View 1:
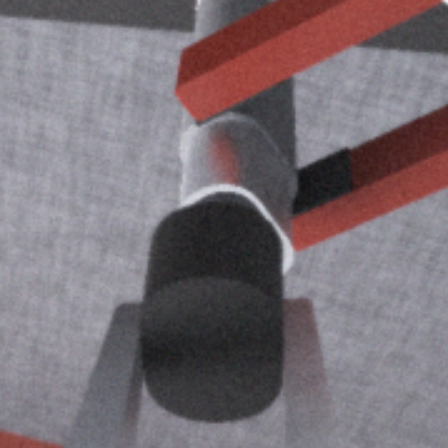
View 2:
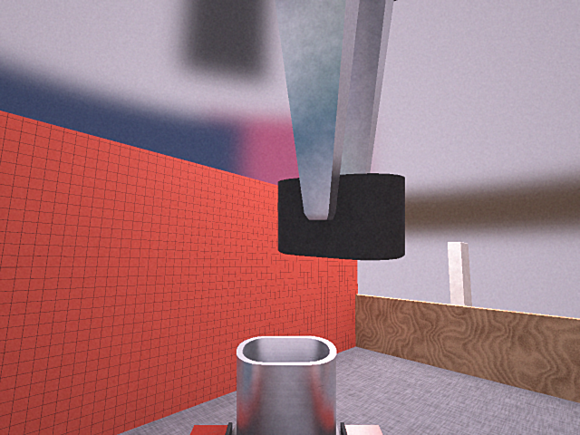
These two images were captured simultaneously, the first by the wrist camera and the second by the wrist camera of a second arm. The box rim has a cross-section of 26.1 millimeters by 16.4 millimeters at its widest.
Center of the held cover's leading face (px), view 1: (217, 275)
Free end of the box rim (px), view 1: (236, 237)
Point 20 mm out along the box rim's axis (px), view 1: (233, 309)
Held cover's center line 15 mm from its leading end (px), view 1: (213, 342)
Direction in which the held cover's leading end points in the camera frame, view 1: [-0.01, -0.60, 0.80]
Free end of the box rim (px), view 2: (286, 348)
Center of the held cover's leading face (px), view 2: (338, 252)
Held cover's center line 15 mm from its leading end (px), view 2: (338, 191)
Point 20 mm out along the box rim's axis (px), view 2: (286, 273)
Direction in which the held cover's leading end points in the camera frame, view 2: [0.00, 1.00, 0.01]
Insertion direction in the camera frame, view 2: [0.00, 1.00, 0.01]
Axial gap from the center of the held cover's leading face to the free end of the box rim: 26 mm
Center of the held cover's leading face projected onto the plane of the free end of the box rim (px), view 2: (337, 358)
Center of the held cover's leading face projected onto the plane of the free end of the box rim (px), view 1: (223, 180)

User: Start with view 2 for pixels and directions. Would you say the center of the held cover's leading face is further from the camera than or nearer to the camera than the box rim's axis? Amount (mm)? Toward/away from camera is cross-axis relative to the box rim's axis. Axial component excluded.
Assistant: Nearer, 4 mm

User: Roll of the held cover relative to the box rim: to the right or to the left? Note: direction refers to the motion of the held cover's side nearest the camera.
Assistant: Left

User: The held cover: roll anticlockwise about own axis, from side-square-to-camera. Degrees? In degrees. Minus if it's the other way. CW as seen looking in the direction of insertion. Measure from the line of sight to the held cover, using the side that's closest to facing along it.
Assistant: -21

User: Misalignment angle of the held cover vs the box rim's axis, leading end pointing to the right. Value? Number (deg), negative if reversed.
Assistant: 0

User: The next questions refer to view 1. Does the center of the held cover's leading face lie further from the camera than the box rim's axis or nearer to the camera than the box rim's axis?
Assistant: Nearer

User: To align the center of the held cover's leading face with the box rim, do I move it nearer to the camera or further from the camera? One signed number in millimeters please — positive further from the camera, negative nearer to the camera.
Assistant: +13
